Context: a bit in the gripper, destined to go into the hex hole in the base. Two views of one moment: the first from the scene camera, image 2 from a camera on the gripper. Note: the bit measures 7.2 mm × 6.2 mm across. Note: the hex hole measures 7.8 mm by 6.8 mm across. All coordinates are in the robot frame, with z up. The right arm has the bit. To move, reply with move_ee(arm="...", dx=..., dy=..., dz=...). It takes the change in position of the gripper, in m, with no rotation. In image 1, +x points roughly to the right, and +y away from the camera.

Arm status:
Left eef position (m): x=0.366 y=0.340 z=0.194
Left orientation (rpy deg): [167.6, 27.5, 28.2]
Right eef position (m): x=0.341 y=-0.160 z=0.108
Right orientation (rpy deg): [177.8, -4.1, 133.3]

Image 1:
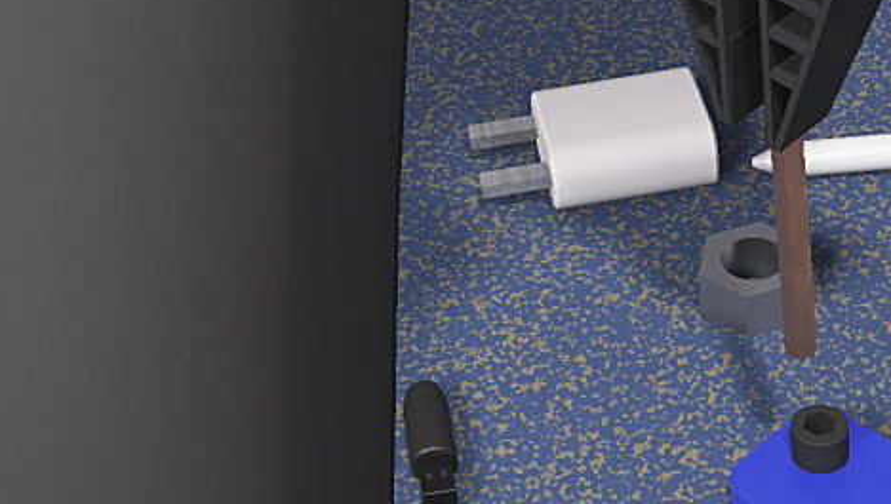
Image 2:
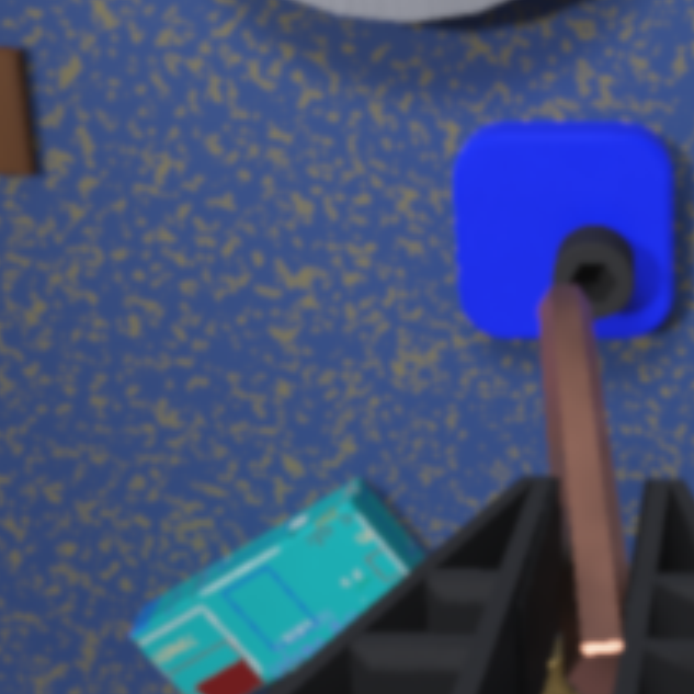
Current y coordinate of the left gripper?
0.340 m
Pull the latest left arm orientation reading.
[167.6, 27.5, 28.2]
